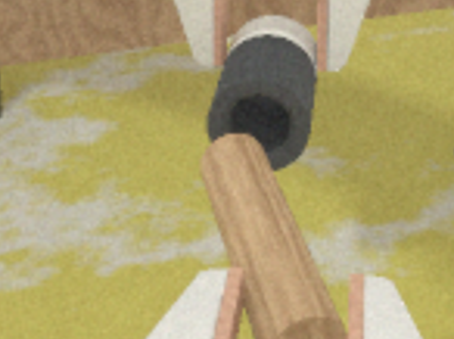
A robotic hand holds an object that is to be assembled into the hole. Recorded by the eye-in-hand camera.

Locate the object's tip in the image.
(232, 162)

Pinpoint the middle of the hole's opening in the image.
(258, 127)

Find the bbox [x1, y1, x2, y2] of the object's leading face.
[200, 133, 263, 192]

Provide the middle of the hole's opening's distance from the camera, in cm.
14.3 cm

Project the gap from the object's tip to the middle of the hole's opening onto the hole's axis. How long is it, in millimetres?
6.8 mm

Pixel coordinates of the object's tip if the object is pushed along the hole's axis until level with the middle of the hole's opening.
(239, 136)

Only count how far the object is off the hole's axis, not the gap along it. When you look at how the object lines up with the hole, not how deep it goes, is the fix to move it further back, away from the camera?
No

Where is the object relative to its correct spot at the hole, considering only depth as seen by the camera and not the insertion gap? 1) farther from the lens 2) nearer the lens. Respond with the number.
1

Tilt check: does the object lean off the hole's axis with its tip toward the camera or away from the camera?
away

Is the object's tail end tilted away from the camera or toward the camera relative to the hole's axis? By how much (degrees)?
toward, 6°

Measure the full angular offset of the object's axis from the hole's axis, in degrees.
20°
